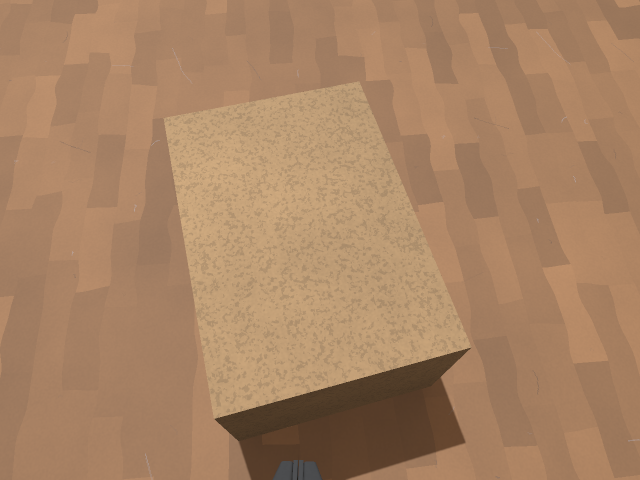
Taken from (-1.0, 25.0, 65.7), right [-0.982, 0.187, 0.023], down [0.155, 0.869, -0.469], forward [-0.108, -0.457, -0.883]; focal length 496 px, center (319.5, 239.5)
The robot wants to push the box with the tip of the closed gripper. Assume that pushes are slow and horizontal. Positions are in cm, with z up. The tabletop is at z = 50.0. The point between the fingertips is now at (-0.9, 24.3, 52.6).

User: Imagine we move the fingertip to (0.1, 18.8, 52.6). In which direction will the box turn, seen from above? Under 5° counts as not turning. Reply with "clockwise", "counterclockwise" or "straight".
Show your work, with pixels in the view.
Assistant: The push goes from (298, 473) to (233, 273).
In the view, it goes mostly up.
The center of mass is at (300, 255). Projected to the push's height, it's at (300, 249).
The push's line passes left of the center of mass.
Pushing up, left of the center of mass, turns it clockwise.
Answer: clockwise
